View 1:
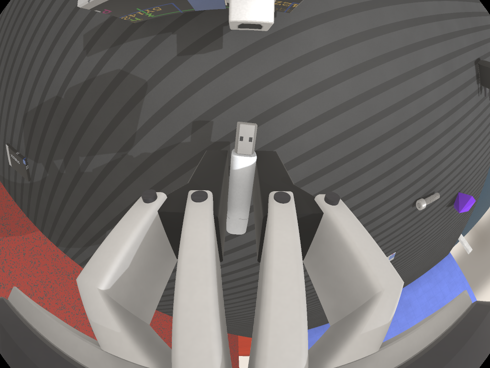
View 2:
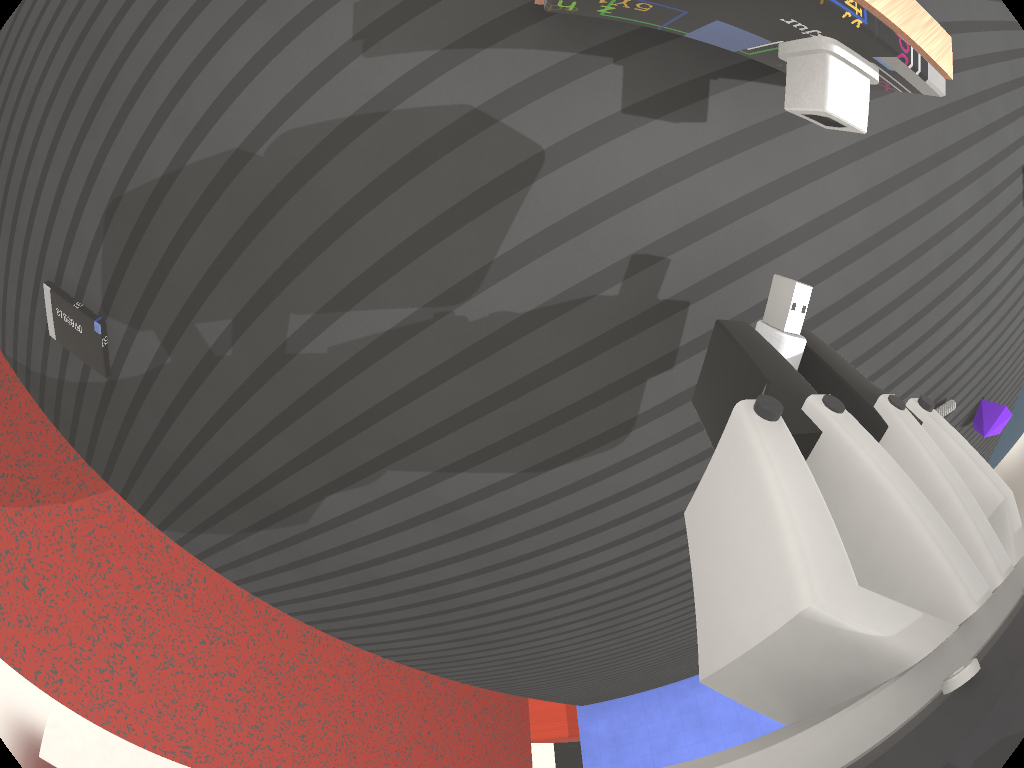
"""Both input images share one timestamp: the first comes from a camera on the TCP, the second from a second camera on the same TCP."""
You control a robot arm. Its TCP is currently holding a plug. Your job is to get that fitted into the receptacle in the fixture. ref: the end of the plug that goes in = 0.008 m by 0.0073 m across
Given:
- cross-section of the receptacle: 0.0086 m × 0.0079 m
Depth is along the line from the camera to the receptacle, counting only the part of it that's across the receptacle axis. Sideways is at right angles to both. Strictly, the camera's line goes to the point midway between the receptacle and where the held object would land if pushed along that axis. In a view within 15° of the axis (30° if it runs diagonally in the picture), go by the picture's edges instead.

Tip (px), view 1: (247, 123)
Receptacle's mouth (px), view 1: (250, 26)
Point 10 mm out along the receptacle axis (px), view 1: (249, 51)
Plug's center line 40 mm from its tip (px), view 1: (238, 210)
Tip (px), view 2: (795, 280)
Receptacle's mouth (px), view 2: (825, 120)
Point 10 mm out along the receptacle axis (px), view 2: (820, 163)
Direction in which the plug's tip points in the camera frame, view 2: [0.11, -0.90, -0.42]
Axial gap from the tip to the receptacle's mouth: 3.82 cm
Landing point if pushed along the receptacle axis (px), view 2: (825, 120)
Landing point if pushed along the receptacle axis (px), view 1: (250, 26)

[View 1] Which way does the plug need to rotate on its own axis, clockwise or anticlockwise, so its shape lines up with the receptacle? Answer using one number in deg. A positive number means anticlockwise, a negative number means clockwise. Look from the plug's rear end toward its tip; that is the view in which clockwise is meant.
-2

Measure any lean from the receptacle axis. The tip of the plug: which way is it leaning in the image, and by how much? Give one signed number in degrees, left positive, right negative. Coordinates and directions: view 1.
-5°

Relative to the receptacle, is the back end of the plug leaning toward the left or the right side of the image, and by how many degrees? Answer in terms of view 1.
Toward the left side, 5 degrees

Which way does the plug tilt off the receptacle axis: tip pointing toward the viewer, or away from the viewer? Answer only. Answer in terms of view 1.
Away

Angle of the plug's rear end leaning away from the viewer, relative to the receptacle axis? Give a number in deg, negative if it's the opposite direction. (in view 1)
-9
